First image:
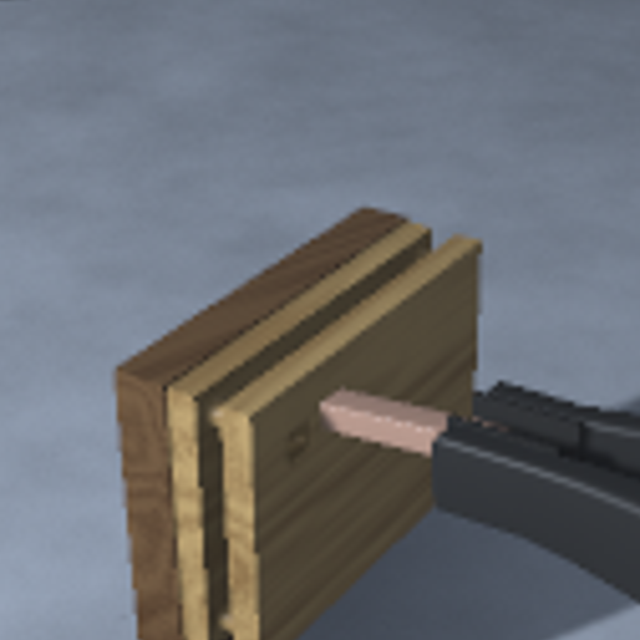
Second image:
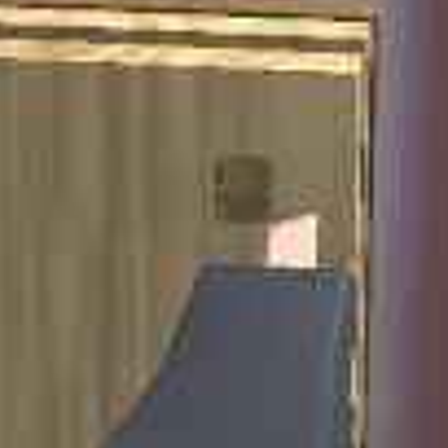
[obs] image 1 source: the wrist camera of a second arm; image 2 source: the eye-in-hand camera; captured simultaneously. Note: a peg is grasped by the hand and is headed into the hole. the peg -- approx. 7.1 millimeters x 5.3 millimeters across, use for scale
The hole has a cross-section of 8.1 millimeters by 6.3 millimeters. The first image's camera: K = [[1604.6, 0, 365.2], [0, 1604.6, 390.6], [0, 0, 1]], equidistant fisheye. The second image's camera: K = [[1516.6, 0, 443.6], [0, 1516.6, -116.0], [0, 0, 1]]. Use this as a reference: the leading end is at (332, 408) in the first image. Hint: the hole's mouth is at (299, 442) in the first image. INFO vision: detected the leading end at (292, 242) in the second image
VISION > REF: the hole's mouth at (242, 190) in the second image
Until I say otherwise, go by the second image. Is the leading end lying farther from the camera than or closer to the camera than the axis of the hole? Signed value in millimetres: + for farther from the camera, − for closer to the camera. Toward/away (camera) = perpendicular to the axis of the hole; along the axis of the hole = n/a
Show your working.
The second image: leading end at (292, 242), hole at (242, 190)
The first image: leading end at (332, 408), hole at (299, 442)
Let g be the gap along the axis, d the offset away from the second image's camera, and s the offset to the right in the second image
s ≈ 7.3 mm
In the second image it looks 3.5 mm out along the axis: 0.44 g + 0.9 d - 0.04 s = 3.5
In the first image it looks 3.6 mm out along the axis: 0.88 g + 0.45 d - 0.17 s = 3.6
Solving: g = 4.5 mm, d = 2.0 mm
Final answer: 2.0
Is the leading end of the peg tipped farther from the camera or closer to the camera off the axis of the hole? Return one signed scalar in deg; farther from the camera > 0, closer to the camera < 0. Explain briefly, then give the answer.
If it were straight, the peg would be seen about 27° from end-on
It's seen about 26° from end-on
Its rear end leans 27 - 26 = 1° closer to the camera, so its leading end points farther from the camera
Final answer: 1
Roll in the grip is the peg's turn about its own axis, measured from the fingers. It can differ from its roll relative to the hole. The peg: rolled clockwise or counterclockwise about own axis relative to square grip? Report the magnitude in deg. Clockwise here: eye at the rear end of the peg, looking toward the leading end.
3° clockwise
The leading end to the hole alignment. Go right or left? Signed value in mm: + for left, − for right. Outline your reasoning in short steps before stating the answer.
Leading end at (292, 242), hole at (242, 190)
Gap along the axis ≈ 4.5 mm
Pushed straight in, it lands at (297, 224)
Its miss has a component of 63.3 px right
Scale that way ≈ 8.65 px/mm
Offset = 63.3 / 8.65 = 7.3 mm
Final answer: 7.3
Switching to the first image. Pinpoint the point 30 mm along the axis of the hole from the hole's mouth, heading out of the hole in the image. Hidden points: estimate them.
(444, 491)
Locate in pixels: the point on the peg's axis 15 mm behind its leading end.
(404, 425)
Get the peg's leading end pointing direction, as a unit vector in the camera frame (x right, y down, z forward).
[-0.85, -0.19, 0.50]
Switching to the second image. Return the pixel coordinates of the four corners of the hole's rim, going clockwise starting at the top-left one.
(215, 156), (269, 158), (269, 223), (215, 221)
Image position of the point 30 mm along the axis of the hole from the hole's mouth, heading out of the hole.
(192, 322)
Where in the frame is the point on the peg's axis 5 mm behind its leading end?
(290, 263)
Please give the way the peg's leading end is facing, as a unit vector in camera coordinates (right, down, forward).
[-0.06, -0.22, 0.97]
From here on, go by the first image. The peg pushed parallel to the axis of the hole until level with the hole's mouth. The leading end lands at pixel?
(311, 402)
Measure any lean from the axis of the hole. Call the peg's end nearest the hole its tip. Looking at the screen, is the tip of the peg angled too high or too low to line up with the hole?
Too low
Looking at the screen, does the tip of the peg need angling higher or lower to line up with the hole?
Higher
